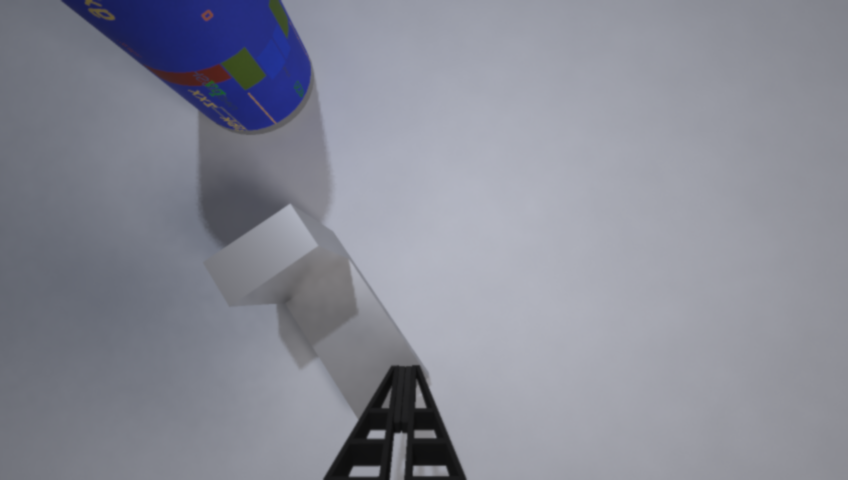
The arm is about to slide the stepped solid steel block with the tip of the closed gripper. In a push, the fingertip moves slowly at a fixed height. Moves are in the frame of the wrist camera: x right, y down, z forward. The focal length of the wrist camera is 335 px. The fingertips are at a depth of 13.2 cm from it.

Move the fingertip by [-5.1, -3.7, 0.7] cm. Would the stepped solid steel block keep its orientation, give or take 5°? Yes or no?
Yes

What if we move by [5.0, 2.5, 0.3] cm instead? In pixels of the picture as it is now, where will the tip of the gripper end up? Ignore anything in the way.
[530, 428]
